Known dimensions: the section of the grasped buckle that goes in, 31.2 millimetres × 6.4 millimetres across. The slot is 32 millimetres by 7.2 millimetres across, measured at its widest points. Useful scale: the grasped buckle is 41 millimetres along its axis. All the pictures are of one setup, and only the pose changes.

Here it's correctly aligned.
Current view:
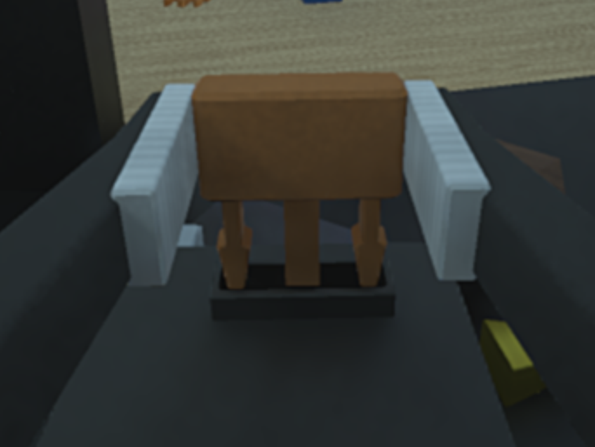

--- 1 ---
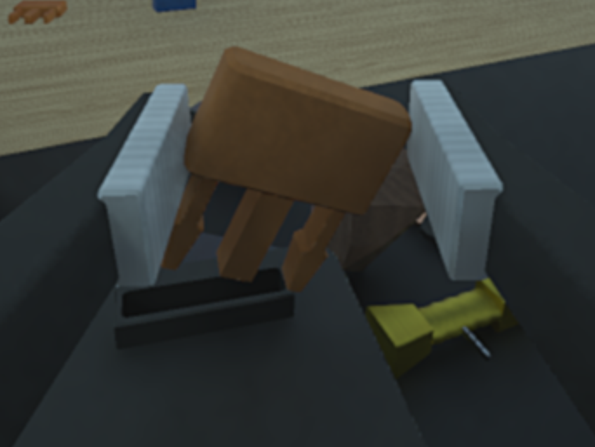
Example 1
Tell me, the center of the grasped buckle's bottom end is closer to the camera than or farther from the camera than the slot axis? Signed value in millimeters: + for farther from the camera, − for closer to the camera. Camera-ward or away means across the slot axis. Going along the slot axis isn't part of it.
-4.6

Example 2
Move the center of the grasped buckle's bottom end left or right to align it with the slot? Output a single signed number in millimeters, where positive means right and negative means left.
-5.4
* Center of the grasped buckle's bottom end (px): (232, 268)
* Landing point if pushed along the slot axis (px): (233, 305)
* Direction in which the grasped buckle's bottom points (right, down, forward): [-0.42, 0.86, 0.30]

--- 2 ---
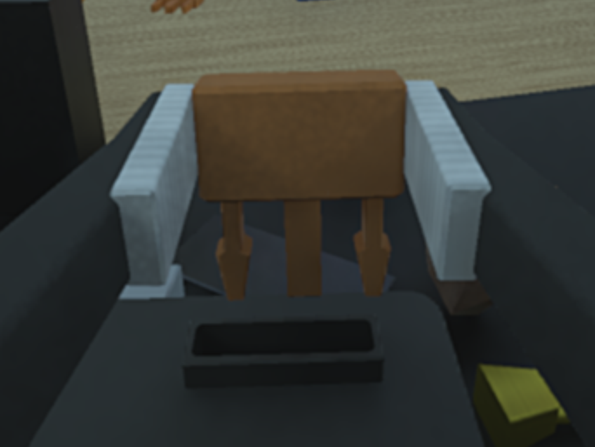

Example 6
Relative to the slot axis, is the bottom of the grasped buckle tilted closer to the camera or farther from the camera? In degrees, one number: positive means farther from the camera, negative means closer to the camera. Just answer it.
-8

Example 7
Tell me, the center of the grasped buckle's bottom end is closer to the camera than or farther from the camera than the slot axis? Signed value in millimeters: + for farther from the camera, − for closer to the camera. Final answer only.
6.9

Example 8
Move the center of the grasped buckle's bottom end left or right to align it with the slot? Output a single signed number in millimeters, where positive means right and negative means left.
-4.0
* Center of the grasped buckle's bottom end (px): (304, 287)
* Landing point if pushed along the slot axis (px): (304, 306)
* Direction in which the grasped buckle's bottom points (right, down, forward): [0.02, 0.96, 0.27]

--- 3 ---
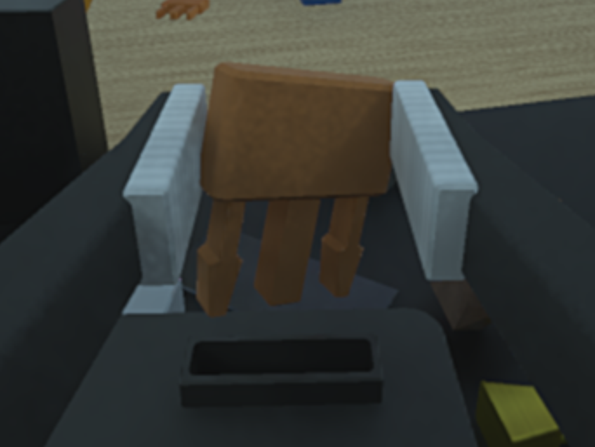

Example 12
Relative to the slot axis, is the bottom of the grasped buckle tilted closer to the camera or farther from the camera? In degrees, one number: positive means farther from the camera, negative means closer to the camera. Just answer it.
-14

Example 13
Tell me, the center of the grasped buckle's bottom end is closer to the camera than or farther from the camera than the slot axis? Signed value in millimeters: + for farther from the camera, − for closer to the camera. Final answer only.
5.2

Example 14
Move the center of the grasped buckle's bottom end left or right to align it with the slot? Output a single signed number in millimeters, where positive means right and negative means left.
0.6
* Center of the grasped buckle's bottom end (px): (276, 296)
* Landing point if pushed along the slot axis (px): (277, 332)
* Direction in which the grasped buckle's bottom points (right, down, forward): [-0.18, 0.97, 0.14]

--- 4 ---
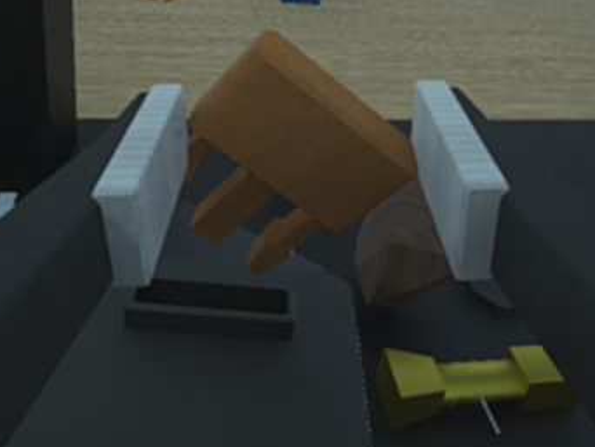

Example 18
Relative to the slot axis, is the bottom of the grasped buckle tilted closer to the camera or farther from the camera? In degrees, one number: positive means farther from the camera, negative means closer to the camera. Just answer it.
14

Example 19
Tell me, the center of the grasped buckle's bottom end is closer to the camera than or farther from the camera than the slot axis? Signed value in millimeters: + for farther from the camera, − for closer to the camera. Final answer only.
-0.6

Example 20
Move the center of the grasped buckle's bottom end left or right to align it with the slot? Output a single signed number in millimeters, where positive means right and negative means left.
2.7
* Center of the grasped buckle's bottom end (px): (205, 226)
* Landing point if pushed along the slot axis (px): (200, 297)
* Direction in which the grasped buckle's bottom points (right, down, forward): [-0.65, 0.63, 0.43]

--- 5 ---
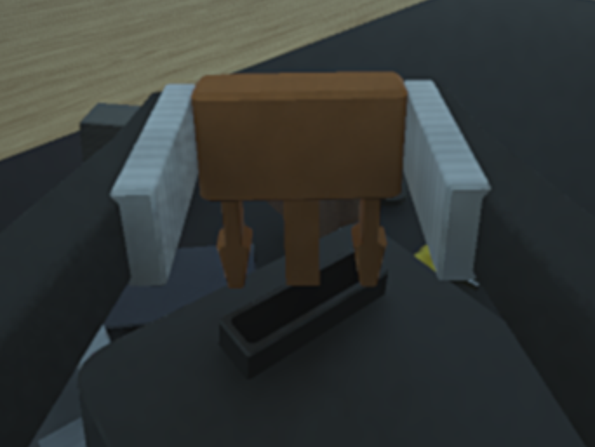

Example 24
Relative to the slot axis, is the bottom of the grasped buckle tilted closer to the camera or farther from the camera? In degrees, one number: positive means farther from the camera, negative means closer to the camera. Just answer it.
0

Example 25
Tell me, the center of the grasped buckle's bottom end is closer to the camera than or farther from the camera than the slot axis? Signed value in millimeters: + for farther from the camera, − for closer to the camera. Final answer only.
1.6

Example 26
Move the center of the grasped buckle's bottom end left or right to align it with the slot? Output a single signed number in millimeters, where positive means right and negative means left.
1.5
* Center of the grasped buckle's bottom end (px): (302, 275)
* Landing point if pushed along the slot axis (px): (301, 286)
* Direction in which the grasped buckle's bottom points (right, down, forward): [0.01, 0.92, 0.39]
